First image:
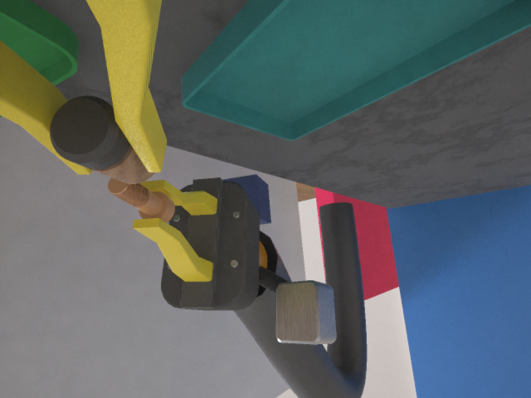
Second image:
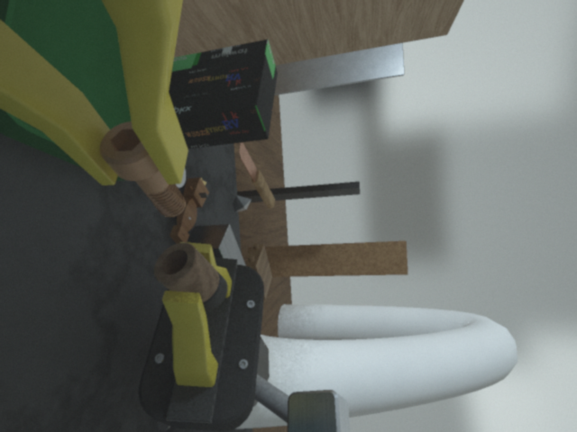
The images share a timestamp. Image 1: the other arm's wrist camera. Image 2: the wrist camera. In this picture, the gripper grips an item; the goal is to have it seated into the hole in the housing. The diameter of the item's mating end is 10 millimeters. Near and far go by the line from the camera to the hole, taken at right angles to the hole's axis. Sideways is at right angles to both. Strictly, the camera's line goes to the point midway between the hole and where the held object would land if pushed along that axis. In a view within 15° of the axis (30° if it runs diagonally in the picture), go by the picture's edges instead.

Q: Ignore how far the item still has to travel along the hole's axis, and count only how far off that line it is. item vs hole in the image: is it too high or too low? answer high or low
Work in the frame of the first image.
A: low
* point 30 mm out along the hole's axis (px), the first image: [166, 177]
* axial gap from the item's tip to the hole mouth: 15.4 mm
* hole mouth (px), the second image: [174, 261]
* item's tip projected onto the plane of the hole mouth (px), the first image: [94, 174]
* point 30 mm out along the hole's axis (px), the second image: [120, 213]
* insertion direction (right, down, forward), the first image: [-0.02, -0.12, -0.99]
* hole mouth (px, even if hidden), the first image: [135, 159]
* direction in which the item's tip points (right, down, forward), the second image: [0.04, 0.47, 0.88]
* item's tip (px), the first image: [118, 182]
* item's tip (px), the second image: [172, 206]
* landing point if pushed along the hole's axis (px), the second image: [194, 230]
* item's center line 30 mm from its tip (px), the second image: [134, 150]
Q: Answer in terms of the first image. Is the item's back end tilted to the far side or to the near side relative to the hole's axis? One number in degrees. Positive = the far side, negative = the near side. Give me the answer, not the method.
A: -15
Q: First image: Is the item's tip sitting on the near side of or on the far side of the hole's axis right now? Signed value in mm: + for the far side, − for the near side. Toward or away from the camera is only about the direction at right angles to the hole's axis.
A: 10.3
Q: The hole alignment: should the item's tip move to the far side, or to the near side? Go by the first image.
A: near side
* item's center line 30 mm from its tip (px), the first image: [157, 208]
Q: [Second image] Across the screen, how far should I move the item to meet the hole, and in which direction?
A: 13.6 mm to the left
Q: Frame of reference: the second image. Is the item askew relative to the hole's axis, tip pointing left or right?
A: left
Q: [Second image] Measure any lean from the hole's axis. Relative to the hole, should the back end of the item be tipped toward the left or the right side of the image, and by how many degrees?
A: Toward the left side, 3 degrees
